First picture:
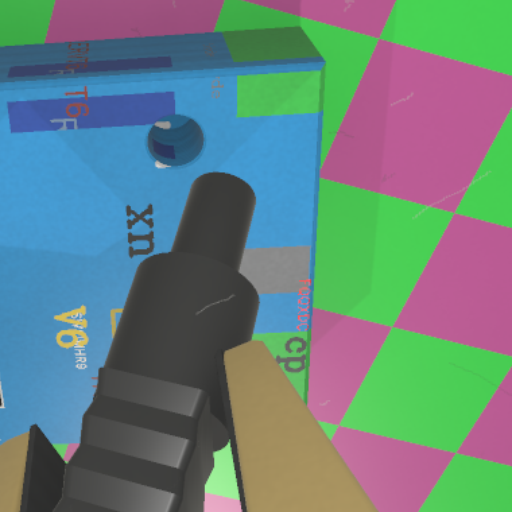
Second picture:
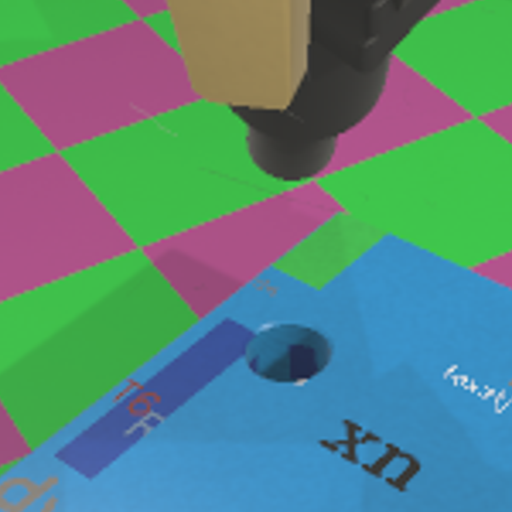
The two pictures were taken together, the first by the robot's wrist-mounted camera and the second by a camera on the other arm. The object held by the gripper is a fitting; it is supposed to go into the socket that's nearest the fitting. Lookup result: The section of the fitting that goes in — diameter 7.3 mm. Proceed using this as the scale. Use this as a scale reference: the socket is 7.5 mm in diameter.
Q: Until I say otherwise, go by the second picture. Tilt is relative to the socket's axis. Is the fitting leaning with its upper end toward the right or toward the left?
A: Its upper end is leaning toward the right.
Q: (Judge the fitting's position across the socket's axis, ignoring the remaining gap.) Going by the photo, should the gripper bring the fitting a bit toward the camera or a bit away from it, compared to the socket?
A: A bit toward the camera, 4.4 mm.
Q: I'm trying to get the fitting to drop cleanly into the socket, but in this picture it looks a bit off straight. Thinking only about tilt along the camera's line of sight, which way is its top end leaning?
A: Toward the camera
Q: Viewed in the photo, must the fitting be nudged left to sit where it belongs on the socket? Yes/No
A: Yes
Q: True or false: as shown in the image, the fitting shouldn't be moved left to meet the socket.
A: False
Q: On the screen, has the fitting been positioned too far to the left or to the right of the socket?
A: It has been positioned too far to the right.
